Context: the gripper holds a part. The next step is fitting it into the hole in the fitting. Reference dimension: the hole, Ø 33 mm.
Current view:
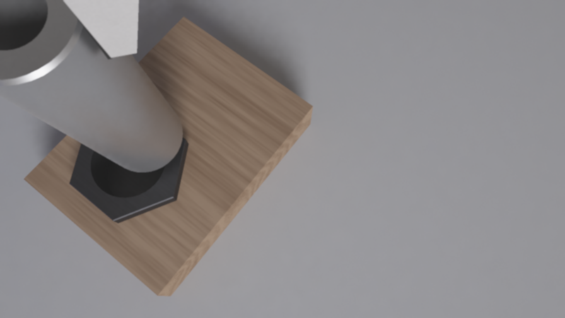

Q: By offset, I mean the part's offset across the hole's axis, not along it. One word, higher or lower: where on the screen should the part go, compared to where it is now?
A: lower
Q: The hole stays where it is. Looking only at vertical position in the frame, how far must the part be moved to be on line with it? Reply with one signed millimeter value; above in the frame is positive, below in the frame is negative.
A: -9.6 mm
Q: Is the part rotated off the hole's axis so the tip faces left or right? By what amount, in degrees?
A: 0 degrees
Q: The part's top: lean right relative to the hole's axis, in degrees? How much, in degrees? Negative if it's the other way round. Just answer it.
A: 0
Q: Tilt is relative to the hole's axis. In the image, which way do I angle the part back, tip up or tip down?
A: Tip down
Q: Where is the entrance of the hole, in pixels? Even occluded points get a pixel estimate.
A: (128, 161)
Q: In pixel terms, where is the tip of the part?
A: (145, 135)
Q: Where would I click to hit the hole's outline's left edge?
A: (90, 161)
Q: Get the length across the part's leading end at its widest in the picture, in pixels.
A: 77 px
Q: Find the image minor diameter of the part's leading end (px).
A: 70 px
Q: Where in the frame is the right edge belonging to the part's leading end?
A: (182, 135)
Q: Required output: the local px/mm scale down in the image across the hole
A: 2.2
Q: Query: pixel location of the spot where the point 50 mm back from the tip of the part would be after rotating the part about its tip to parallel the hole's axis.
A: (98, 79)
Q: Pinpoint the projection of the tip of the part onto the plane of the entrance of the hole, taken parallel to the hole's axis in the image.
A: (149, 140)
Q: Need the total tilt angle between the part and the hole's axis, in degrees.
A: 5 degrees
